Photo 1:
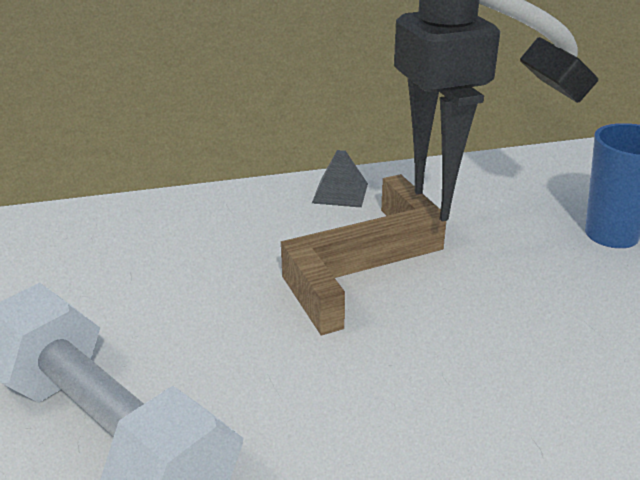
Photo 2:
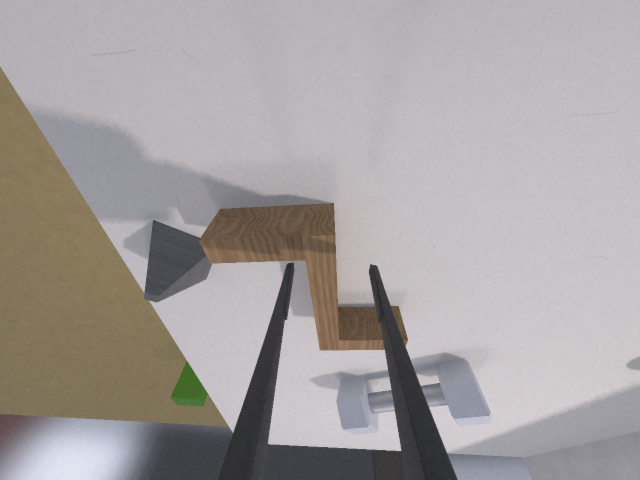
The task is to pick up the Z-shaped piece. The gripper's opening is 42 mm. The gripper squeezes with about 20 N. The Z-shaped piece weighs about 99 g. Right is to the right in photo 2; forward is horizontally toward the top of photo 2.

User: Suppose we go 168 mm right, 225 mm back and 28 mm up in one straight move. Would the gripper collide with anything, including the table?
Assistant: No
